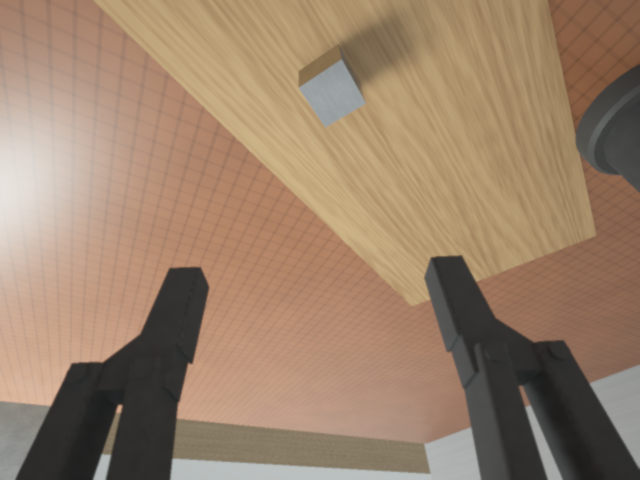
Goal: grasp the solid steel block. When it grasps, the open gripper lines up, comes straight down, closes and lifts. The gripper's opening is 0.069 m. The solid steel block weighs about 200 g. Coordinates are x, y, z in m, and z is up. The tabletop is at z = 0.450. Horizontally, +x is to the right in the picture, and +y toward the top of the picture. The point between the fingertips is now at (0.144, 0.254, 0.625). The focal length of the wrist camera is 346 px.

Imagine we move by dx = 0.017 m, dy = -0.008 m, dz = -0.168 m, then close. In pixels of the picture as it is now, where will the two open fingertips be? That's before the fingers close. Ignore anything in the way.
(282, 79) and (386, 75)

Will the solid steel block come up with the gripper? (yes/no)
yes

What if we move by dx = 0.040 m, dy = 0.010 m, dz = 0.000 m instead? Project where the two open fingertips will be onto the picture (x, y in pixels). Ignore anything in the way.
(336, 251) and (570, 241)

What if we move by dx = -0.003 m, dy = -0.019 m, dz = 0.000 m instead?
(211, 308) and (407, 300)

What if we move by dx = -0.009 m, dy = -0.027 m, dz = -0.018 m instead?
(206, 281) and (377, 274)

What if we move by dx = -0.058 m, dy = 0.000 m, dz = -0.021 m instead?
(49, 232) and (247, 224)

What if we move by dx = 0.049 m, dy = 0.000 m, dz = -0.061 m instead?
(345, 160) and (502, 154)

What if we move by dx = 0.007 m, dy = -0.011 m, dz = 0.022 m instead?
(226, 361) and (461, 350)

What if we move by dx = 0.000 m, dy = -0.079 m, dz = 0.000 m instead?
(245, 377) and (389, 370)

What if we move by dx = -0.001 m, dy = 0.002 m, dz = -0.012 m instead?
(207, 244) and (415, 235)
